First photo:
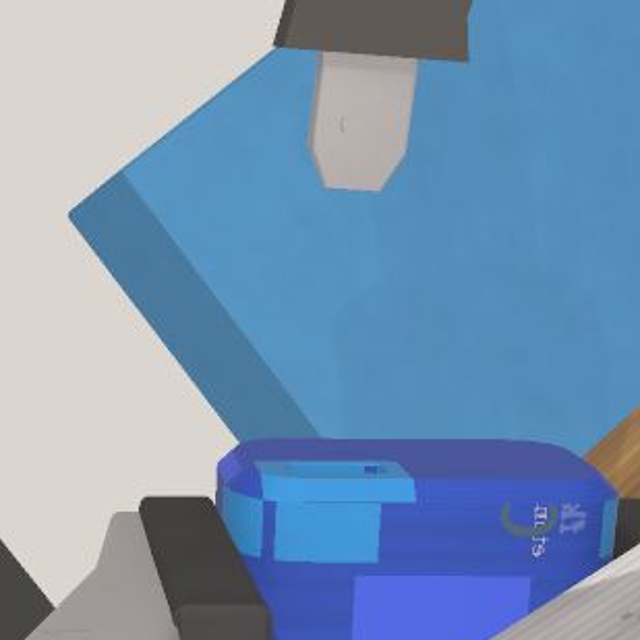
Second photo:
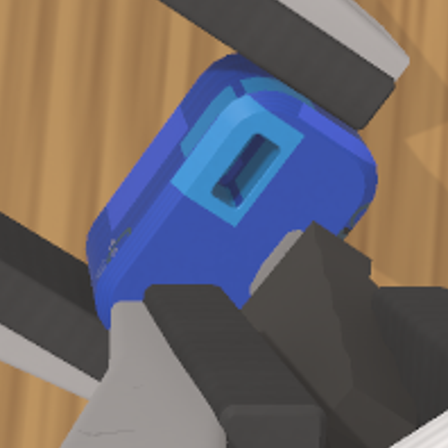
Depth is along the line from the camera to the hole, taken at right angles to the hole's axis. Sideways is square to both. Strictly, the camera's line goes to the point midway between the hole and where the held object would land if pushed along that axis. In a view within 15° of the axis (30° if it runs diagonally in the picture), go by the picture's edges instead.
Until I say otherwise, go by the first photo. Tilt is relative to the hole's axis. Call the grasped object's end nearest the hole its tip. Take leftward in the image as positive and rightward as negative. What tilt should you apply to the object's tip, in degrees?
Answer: -4°

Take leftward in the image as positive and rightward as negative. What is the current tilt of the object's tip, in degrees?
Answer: 4°

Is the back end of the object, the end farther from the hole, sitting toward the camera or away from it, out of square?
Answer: Toward the camera

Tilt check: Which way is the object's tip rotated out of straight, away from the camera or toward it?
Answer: The tip is rotated 2° away from the camera.
